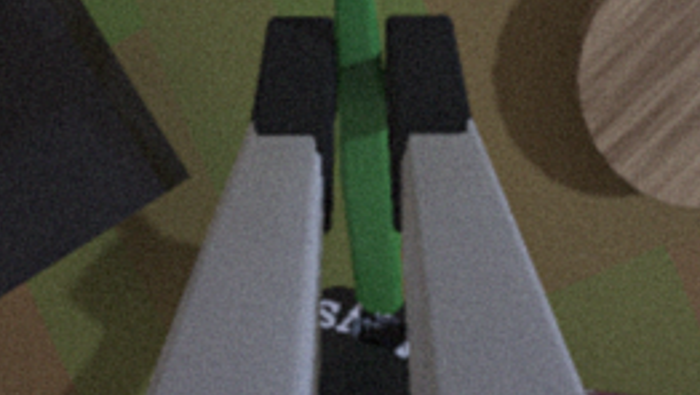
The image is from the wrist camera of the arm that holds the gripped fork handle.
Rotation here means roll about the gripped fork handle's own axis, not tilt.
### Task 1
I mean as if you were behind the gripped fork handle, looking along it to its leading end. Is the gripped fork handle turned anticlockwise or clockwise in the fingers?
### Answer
Clockwise
